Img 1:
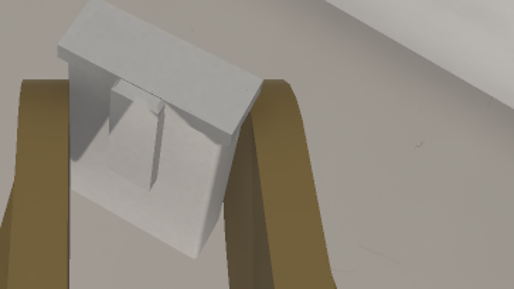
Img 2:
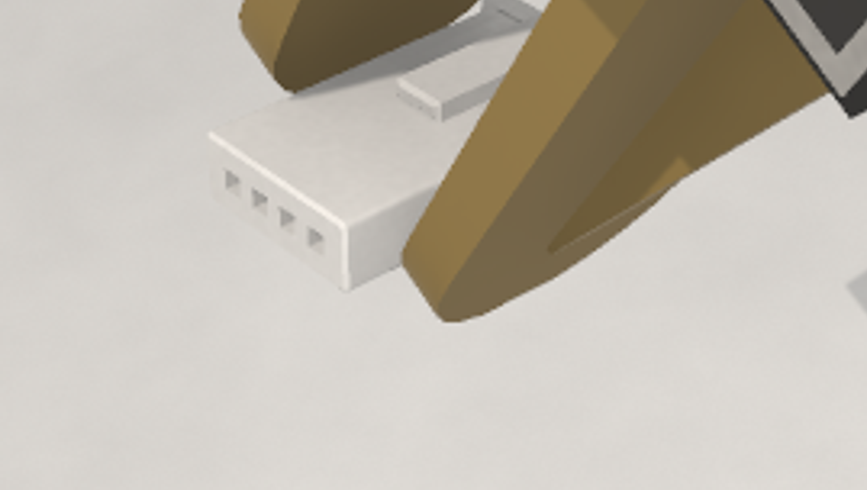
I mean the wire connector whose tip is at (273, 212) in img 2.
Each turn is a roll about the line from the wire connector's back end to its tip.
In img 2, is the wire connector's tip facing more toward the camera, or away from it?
toward
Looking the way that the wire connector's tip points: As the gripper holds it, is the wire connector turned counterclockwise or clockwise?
clockwise
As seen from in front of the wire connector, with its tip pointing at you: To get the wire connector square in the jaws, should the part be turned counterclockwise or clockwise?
clockwise
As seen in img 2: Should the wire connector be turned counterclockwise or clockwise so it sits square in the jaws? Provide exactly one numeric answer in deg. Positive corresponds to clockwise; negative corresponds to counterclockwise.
31
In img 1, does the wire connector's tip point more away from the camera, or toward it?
away
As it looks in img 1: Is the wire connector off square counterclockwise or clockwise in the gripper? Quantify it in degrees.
clockwise, 31°
